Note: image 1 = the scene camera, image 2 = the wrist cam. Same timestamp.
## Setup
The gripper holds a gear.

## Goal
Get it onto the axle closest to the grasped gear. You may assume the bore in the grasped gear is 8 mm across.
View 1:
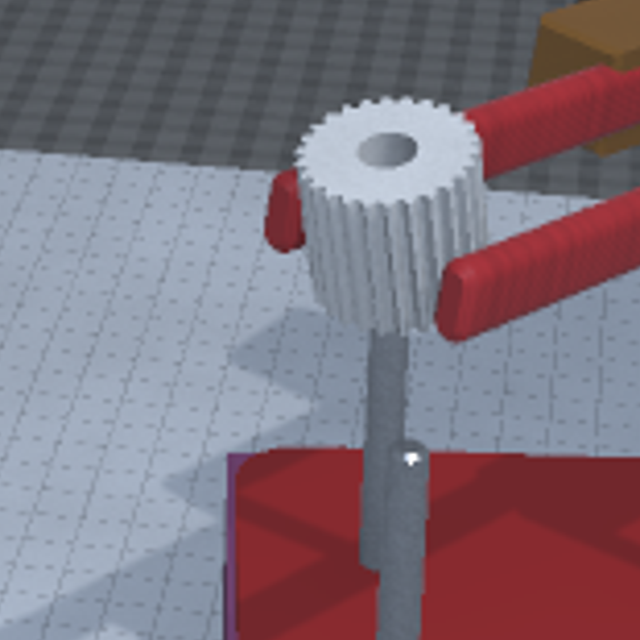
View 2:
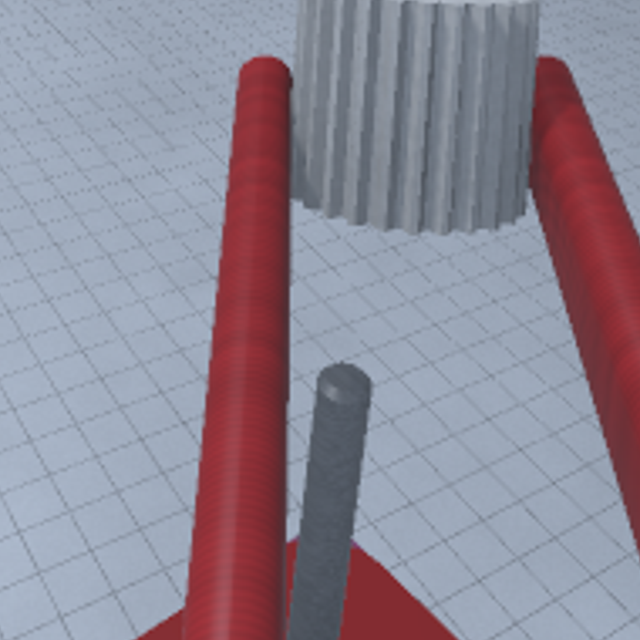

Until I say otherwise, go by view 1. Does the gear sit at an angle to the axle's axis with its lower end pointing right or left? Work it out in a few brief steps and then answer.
Lower end at (401, 278)
20 mm back along its center line: (388, 157)
If it were straight, that would be at (408, 141)
The difference has a component of 19.5 px left
At about 7.63 px/mm, that's 19.5 / 7.63 = 2.6 mm
Its top leans asin(2.6 / 20) = 7° that way, so its lower end points right
So: right
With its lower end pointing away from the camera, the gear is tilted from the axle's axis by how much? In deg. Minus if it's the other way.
12
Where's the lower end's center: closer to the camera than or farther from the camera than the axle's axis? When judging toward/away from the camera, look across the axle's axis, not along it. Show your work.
View 1: lower end at (401, 278), axle at (408, 446)
View 2: lower end at (404, 193), axle at (345, 376)
Let g be the gap along the axis, d the offset away from view 1's camera, and s the offset to the right in view 1
s ≈ -2.0 mm
In view 1 it looks 22.1 mm out along the axis: 0.88 g + 0.48 d = 22.1
In view 2 it looks 17.6 mm out along the axis: 0.78 g - 0.45 d - 0.44 s = 17.6
Solving: g = 23.3 mm, d = 3.3 mm
So: farther
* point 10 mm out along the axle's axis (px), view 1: (411, 379)
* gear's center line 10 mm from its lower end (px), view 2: (411, 95)
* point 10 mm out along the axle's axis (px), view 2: (355, 296)
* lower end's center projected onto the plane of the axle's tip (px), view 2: (378, 388)
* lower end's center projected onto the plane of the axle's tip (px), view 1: (394, 433)
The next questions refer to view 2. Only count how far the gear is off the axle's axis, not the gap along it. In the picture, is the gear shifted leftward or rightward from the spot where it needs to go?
It's shifted rightward.
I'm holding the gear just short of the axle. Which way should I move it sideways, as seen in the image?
Left.
